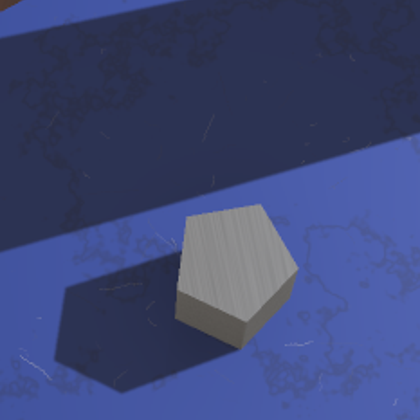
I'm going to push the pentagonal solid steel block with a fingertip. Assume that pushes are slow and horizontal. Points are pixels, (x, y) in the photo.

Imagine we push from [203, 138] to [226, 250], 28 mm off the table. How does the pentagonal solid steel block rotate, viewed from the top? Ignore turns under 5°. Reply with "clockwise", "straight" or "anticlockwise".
straight
